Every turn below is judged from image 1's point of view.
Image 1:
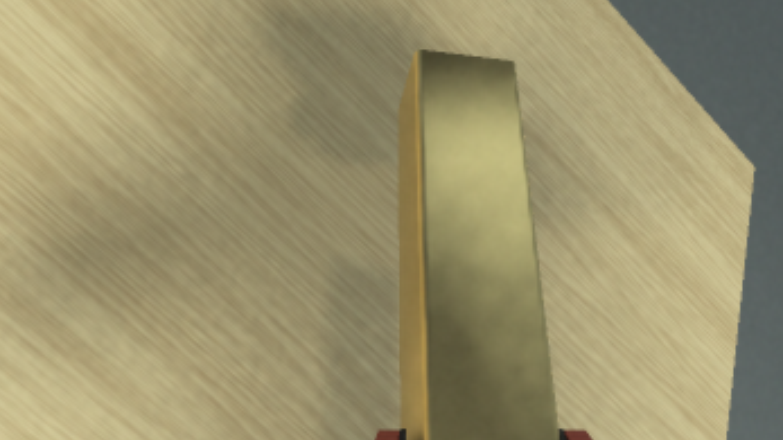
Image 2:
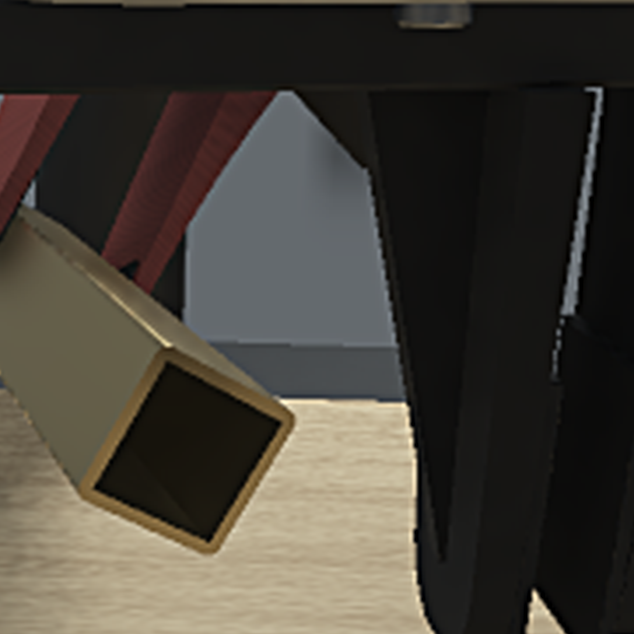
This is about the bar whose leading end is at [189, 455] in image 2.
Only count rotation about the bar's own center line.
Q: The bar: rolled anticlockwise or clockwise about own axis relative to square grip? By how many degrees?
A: 12.1° clockwise
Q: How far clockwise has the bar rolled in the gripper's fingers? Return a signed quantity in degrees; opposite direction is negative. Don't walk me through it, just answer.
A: 12.1
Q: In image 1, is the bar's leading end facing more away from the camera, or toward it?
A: away
